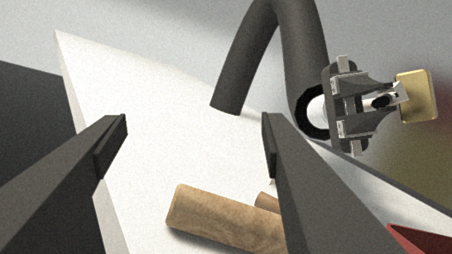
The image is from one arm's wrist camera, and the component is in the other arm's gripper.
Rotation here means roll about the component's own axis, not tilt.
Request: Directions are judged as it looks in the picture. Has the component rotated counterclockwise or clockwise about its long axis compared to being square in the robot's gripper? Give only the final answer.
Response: counterclockwise
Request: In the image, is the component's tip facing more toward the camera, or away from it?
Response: toward
